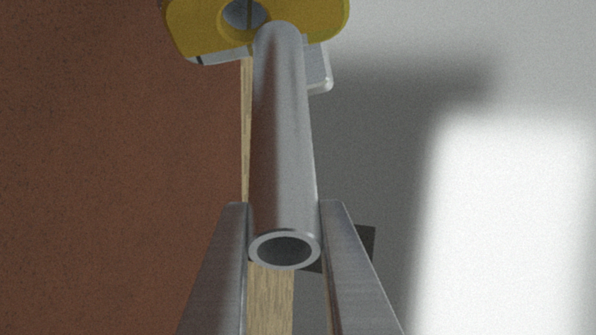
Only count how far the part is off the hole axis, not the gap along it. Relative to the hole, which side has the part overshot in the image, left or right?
Right

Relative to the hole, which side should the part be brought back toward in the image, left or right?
Left

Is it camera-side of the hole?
Yes.

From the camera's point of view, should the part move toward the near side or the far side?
Toward the far side.

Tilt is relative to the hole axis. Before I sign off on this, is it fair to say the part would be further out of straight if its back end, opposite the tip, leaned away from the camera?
No
